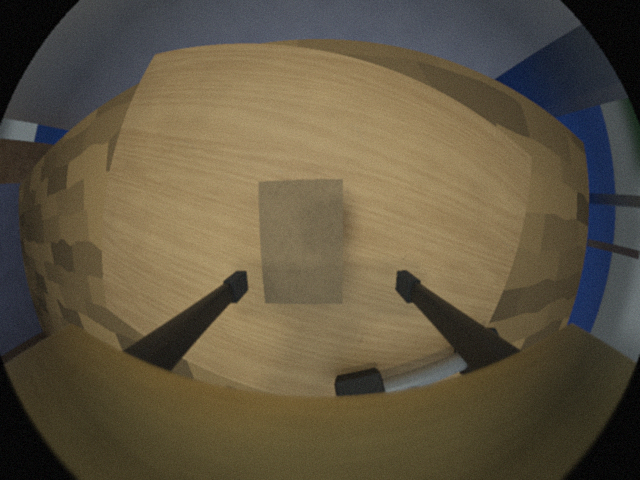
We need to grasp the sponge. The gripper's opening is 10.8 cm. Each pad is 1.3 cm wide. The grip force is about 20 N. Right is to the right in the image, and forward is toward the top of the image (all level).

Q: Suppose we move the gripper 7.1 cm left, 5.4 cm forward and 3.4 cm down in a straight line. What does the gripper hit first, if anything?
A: The sponge
